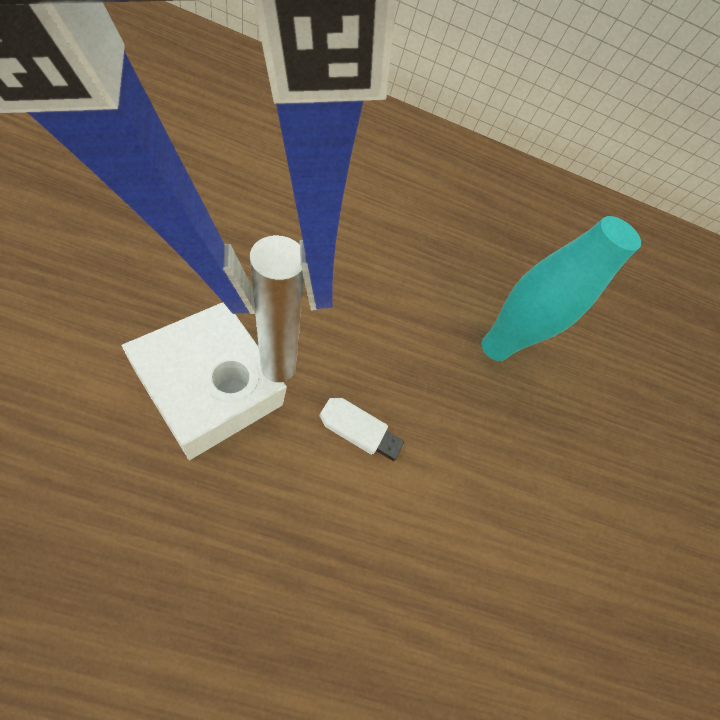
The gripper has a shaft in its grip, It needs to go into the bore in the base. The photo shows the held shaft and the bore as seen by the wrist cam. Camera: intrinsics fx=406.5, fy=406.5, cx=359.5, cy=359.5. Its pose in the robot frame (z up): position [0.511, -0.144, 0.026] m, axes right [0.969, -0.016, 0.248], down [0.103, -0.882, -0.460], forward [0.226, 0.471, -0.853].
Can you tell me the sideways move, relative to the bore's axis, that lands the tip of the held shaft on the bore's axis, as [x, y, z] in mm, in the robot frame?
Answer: [-21.7, -2.4, 0.0]

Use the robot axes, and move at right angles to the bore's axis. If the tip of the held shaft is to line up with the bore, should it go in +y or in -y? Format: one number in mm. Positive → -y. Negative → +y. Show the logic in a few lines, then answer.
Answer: Move right ≈ -21.8 mm, along [1.00, 0.05, 0.00]
Move away from the camera ≈ -1.3 mm, along [-0.05, 1.00, 0.00]
y: -21.8 × 0.05 + -1.3 × 1.0 = -2.4 mm
Answer: +2.4

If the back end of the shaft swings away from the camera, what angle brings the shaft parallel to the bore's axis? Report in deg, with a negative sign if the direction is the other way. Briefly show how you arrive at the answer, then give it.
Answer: If it were straight, the shaft would be seen about 27° from end-on
It's seen about 24° from end-on
Its back end leans 27 - 24 = 3° toward the camera, so its leading end points away from the camera
Answer: +3

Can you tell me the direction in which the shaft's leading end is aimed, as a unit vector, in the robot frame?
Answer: [0.07, 0.04, -1.00]

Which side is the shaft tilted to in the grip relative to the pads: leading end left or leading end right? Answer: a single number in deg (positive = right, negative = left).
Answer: -9

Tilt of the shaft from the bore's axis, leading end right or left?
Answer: right

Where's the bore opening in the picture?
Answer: (231, 376)

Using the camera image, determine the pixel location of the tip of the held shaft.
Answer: (278, 366)

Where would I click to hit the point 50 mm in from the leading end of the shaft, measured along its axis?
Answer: (278, 310)

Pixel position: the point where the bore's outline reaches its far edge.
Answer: (232, 360)

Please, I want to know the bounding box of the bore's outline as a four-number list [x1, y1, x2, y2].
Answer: [212, 360, 249, 392]

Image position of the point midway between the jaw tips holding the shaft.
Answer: (283, 302)

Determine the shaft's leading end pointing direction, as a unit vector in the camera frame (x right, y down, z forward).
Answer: [-0.18, 0.43, 0.89]

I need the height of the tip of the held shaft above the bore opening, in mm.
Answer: 10.6 mm

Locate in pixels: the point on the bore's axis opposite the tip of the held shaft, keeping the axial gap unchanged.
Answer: (230, 366)

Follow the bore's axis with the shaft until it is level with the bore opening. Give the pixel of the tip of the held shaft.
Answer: (277, 375)
